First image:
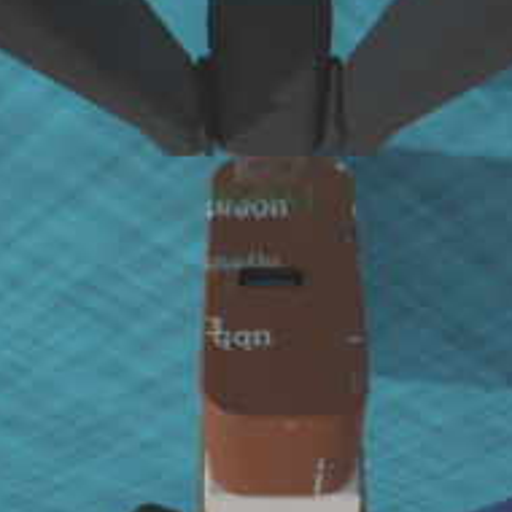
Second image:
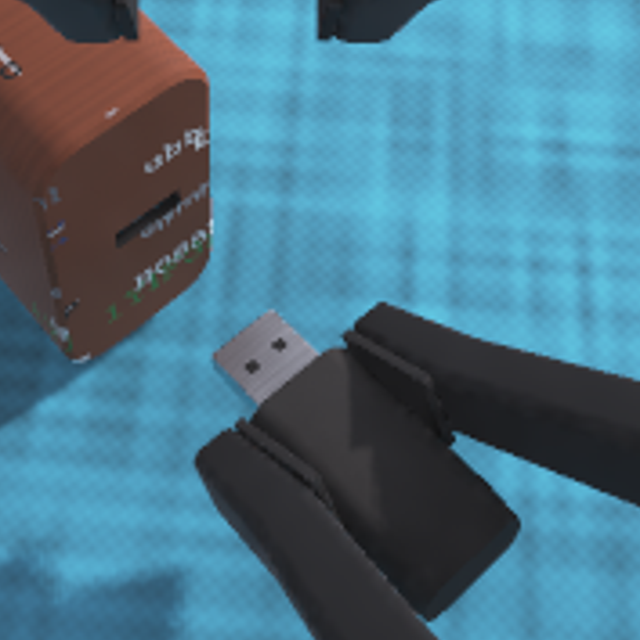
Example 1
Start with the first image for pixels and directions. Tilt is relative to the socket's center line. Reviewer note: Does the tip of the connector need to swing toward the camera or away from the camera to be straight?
The tip needs to swing 8° toward the camera.
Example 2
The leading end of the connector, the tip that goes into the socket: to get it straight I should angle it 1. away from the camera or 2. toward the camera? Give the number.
2
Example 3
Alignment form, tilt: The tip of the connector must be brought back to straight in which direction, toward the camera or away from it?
The tip must be brought back 8° toward the camera.
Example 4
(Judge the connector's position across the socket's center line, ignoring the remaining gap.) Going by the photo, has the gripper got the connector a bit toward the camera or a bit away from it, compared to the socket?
A bit away from the camera, 7.1 mm.
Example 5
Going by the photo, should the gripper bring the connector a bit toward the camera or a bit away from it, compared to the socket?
A bit toward the camera, 7.1 mm.
